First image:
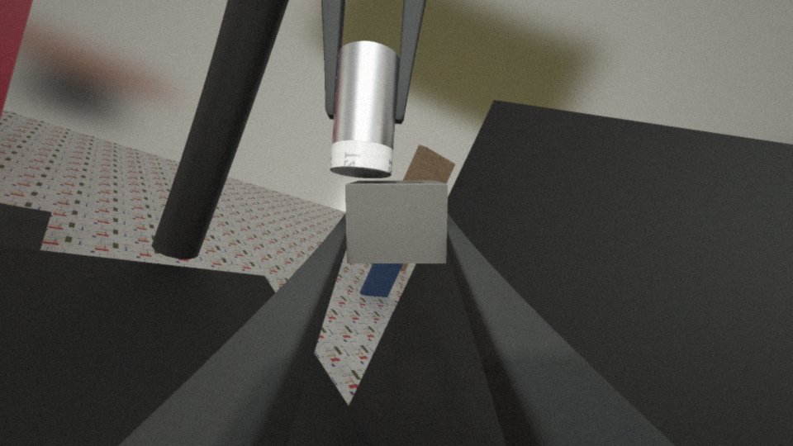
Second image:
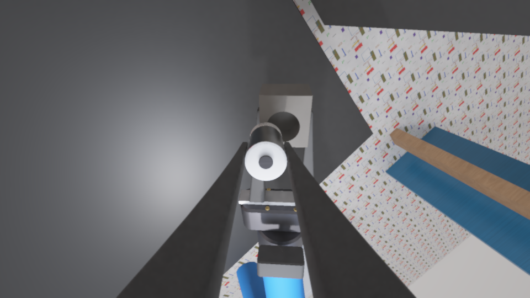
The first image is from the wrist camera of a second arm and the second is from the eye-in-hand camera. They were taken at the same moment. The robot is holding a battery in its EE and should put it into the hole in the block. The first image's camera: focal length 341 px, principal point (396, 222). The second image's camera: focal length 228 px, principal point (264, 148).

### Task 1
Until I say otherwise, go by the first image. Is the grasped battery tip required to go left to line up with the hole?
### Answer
no
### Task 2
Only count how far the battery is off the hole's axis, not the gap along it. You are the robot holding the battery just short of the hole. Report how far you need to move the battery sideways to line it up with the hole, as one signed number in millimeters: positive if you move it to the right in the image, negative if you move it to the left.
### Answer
+14.3 mm
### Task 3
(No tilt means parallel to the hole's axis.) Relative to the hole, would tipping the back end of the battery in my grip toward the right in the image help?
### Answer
No
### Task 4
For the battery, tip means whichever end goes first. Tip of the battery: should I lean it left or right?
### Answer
Right.
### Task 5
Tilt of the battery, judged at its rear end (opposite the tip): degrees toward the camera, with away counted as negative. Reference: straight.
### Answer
-10.7°
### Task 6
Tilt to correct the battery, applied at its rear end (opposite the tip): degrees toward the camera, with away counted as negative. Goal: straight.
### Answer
10.7°
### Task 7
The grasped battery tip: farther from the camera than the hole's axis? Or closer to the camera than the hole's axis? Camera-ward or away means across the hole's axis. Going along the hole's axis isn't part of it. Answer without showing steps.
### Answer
closer
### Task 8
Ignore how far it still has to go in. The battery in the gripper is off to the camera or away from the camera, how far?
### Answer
To the camera, 7.1 mm.
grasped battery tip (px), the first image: (360, 173)
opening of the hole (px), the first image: (393, 182)
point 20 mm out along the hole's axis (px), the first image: (393, 136)
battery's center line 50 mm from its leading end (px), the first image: (369, 57)
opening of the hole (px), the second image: (283, 127)
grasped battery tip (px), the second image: (265, 137)
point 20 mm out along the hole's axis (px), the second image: (283, 139)
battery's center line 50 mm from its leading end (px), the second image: (265, 161)
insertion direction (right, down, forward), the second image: [0.07, -0.51, 0.86]
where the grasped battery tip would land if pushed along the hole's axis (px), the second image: (266, 135)
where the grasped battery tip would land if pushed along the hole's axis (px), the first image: (361, 182)
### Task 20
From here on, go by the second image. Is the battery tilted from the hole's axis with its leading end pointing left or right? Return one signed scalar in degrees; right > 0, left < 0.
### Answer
-3.2
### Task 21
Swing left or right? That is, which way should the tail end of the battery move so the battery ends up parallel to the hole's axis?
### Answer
left
